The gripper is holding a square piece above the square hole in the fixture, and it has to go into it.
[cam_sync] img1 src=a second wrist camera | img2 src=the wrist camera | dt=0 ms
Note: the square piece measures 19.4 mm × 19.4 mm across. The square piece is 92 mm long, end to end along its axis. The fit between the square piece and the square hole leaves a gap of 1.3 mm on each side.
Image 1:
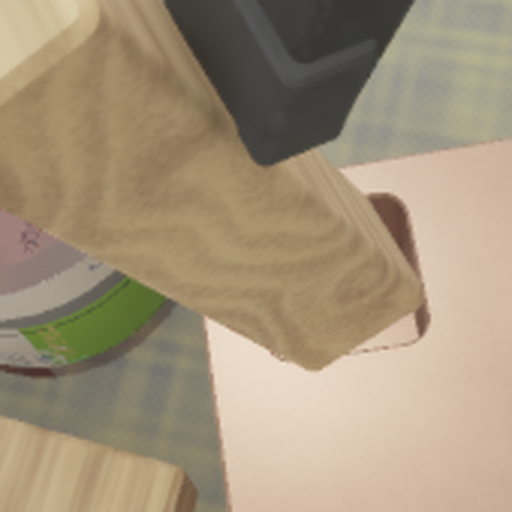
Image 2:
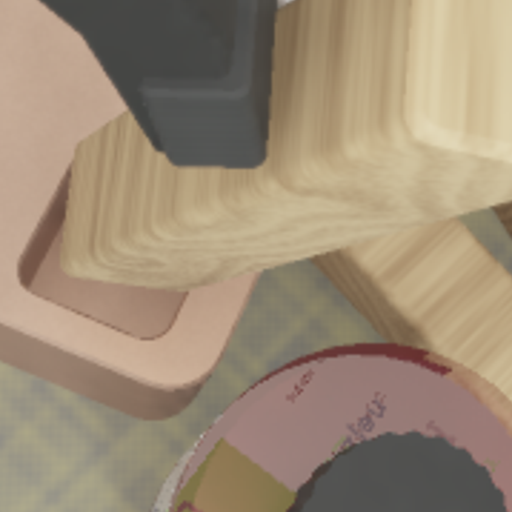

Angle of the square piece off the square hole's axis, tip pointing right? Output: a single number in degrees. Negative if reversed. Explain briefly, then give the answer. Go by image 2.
Tip at (134, 216)
50 mm back along its center line: (291, 146)
If it were straight, that would be at (162, 86)
The difference has a component of 138.8 px right
At about 9.66 px/mm, that's 138.8 / 9.66 = 14.4 mm
Its rear end leans asin(14.4 / 50) = 17° that way, so its tip points left
So: -17
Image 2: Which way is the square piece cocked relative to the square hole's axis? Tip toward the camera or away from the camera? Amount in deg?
away, 3°
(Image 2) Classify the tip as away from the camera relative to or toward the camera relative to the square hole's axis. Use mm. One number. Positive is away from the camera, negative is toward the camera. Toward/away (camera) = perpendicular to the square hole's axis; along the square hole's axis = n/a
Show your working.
Image 2: tip at (134, 216), square hole at (121, 243)
Image 1: tip at (336, 282), square hole at (336, 276)
Let g be the gap along the axis, d the offset away from image 2's camera, and s the offset to the right in image 2
s ≈ 1.0 mm
In image 2 it looks 4.0 mm out along the axis: 0.25 g + 0.97 d - 0.01 s = 4.0
In image 1 it looks -0.9 mm out along the axis: 0.32 g - 0.9 d - 0.3 s = -0.9
Solving: g = 5.7 mm, d = 2.7 mm
So: 2.7
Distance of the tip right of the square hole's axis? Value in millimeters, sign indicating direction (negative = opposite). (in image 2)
1.0
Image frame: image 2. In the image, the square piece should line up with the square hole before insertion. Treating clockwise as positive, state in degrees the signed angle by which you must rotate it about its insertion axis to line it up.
+20°
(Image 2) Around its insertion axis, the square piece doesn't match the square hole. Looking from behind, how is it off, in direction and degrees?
Counter-clockwise by 20°
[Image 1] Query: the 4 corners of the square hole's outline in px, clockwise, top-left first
(247, 217), (401, 191), (431, 338), (270, 363)
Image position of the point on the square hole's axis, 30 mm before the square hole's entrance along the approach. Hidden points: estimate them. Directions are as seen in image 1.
(328, 196)
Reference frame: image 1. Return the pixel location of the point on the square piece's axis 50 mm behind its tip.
(182, 169)
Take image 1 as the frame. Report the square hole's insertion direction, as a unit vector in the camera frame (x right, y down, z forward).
[0.19, 0.34, 0.92]
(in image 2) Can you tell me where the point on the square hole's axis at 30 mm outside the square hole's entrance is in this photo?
(133, 181)
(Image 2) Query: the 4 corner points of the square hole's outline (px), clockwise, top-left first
(83, 145), (224, 208), (160, 345), (10, 281)
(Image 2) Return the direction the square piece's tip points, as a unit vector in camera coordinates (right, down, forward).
[-0.55, 0.18, 0.82]
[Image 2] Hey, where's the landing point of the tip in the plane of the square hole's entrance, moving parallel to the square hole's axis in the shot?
(132, 227)
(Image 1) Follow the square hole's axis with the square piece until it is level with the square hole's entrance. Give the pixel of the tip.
(337, 295)
